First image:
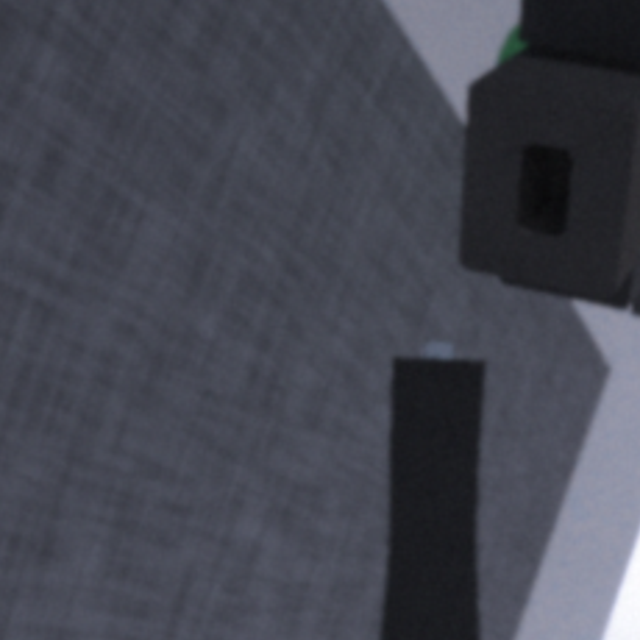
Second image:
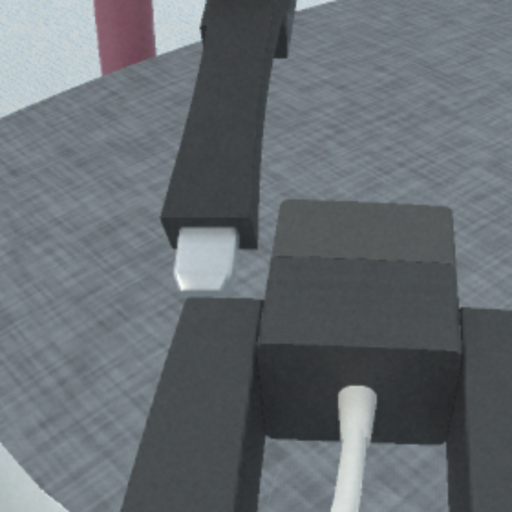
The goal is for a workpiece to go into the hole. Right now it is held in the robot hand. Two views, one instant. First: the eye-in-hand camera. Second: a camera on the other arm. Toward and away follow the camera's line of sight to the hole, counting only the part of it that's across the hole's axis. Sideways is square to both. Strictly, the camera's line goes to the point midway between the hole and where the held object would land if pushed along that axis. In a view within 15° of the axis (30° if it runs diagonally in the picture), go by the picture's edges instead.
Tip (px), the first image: (438,366)
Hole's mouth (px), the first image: (543,190)
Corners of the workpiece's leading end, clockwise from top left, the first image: (426,342), (452,343), (449,390), (424,389)
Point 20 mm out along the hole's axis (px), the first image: (470,266)
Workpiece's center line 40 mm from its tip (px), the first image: (430,604)
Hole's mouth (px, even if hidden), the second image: (364,253)
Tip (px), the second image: (202,294)
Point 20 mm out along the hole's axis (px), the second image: (368,164)
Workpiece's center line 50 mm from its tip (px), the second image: (243,30)
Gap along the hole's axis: 1 mm
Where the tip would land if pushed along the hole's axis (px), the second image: (200,300)
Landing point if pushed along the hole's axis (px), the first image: (442,361)
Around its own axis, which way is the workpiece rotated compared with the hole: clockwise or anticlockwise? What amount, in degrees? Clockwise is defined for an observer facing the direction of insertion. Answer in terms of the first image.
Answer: Clockwise, 0.9°
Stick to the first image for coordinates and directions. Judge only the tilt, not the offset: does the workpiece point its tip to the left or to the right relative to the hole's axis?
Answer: Left
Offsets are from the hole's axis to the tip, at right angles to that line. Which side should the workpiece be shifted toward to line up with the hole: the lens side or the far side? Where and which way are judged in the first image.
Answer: the lens side
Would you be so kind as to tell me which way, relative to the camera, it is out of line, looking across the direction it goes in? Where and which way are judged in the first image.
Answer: Away from the camera
